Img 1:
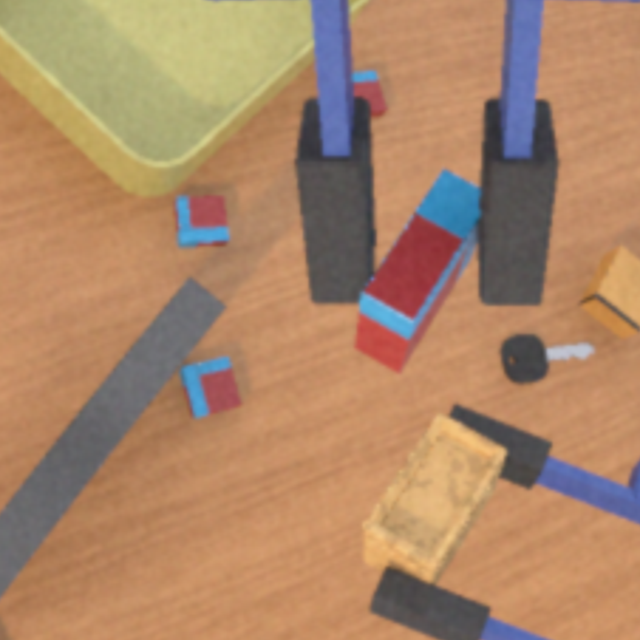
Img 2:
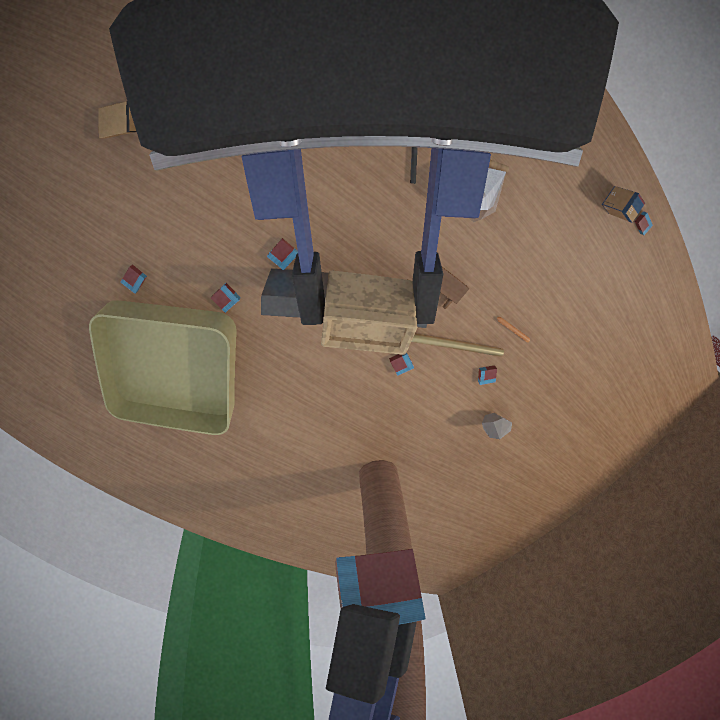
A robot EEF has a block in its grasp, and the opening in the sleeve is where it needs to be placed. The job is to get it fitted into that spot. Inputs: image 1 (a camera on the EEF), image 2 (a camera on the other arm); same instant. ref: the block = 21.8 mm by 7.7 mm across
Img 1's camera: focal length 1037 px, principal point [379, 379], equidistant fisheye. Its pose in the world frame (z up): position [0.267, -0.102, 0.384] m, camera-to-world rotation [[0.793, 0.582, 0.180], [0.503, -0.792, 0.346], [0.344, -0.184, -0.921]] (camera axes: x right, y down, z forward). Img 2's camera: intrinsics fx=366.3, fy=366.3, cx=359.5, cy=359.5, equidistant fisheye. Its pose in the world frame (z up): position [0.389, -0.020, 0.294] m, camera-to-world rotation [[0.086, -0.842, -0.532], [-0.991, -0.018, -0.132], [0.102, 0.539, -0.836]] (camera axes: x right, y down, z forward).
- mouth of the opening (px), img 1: [436, 487]
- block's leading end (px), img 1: [413, 303]
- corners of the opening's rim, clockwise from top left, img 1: [443, 426], [491, 453], [429, 551], [379, 522]
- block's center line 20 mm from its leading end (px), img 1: [428, 246]
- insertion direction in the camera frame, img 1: [-0.02, 0.47, 0.88]
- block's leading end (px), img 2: [373, 555]
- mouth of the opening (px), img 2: [367, 337]
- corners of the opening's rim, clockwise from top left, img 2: [331, 322], [408, 330], [400, 350], [328, 343]
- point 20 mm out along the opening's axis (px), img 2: [367, 387]
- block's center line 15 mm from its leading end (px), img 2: [380, 605]
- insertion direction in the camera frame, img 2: [0.02, -0.84, 0.55]
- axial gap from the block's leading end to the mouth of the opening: 71 mm
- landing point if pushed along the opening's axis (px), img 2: [374, 350]
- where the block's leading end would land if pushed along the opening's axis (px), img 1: [397, 484]

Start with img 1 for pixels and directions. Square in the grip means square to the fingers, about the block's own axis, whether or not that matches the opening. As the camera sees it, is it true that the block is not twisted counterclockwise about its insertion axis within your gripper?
Yes

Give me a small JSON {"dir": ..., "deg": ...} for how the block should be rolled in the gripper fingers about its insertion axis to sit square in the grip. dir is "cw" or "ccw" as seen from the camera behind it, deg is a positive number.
{"dir": "ccw", "deg": 29.1}

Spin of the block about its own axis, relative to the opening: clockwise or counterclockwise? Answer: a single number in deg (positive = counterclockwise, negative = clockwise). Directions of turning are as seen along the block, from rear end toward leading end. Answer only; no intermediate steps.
1.7

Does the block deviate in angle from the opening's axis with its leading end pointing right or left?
left

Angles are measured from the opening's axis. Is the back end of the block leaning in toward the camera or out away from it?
toward

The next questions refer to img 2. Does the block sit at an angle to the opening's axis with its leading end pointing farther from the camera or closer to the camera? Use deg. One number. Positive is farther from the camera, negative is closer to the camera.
6.4

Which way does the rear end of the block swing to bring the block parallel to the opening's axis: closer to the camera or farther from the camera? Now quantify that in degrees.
farther, 6.4 degrees

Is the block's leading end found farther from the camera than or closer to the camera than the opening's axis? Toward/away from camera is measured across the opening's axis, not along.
farther

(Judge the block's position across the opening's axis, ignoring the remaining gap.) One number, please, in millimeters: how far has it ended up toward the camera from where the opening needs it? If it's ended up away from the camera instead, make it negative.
-8 mm
